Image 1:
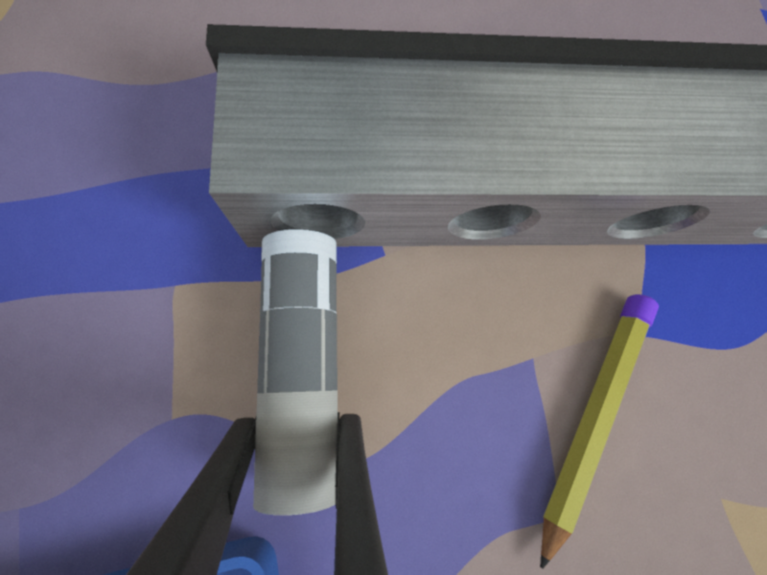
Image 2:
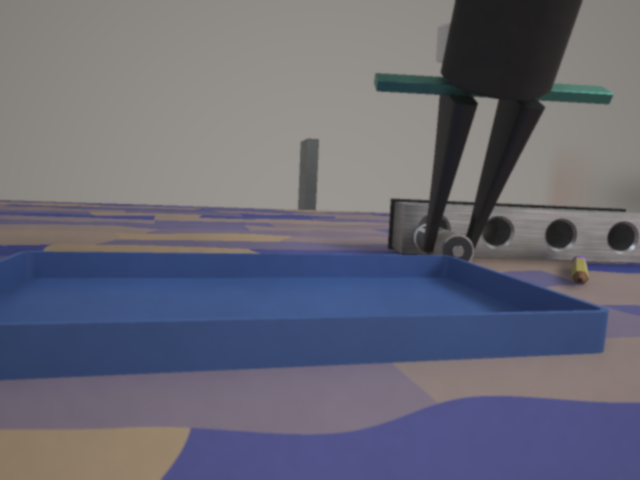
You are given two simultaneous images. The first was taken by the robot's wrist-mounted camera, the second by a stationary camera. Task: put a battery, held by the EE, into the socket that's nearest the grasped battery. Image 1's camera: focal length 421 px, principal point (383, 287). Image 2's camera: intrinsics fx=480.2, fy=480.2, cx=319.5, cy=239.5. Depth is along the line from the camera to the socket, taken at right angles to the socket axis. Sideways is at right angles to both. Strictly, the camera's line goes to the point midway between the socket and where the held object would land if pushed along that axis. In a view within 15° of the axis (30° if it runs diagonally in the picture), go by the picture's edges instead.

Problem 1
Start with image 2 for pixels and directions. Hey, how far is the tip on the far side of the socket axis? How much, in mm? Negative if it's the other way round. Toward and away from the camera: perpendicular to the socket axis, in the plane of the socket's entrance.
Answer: -3.6
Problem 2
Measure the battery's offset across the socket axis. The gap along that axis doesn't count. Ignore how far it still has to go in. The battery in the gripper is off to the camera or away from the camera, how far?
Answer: To the camera, 3.6 mm.
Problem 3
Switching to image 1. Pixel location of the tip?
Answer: (299, 241)
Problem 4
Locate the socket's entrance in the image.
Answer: (318, 223)
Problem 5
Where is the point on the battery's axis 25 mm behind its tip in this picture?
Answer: (298, 327)
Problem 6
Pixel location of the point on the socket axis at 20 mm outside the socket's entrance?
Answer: (318, 293)
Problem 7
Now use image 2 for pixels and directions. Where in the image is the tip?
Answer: (427, 237)
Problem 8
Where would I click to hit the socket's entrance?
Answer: (434, 229)
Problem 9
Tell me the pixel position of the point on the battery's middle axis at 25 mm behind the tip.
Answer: (436, 241)
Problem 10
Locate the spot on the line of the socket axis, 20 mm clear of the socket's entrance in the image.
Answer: (441, 232)
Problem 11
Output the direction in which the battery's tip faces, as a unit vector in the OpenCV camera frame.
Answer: [-0.05, -0.13, 0.99]
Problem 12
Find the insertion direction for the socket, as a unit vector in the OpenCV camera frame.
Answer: [-0.05, -0.13, 0.99]
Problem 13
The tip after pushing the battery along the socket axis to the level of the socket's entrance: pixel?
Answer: (426, 237)
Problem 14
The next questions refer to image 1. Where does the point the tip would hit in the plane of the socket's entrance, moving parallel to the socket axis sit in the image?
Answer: (300, 231)
